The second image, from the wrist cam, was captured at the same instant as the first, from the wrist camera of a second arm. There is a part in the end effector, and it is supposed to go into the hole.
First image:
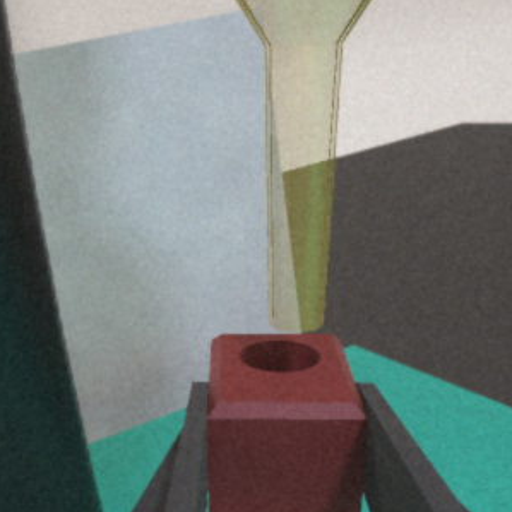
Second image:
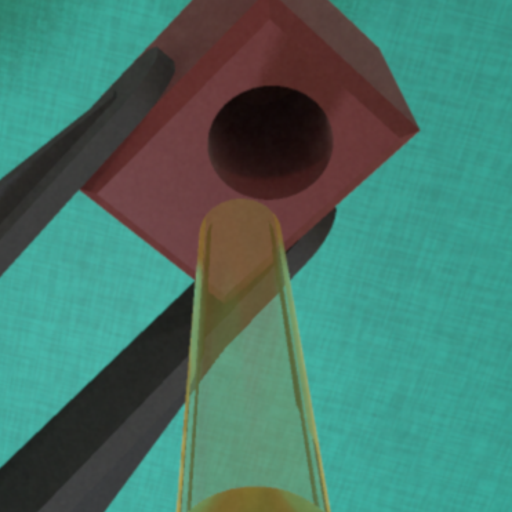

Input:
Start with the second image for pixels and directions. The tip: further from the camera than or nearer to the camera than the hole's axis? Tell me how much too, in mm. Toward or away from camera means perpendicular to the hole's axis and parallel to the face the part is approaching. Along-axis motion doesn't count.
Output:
Further, 7 mm

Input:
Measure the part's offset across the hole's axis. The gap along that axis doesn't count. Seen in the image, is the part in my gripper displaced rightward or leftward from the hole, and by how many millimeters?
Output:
Leftward, 5 mm

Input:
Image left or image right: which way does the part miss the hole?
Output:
Image left

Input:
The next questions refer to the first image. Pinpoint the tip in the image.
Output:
(295, 322)

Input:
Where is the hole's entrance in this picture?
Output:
(279, 355)

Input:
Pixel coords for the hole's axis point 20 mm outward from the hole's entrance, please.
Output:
(282, 254)

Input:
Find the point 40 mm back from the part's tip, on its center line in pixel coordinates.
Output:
(302, 84)

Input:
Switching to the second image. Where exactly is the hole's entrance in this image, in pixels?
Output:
(270, 144)

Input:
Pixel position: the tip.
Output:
(240, 234)

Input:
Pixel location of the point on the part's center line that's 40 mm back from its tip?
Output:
(251, 488)

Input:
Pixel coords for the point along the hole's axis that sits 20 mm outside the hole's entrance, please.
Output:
(281, 224)

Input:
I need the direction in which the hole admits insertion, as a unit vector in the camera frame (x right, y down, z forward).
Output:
[0.00, -0.42, 0.91]

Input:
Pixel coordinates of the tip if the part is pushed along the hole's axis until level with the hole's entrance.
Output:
(238, 196)

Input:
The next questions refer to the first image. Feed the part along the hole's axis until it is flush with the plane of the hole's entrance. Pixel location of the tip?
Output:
(293, 372)
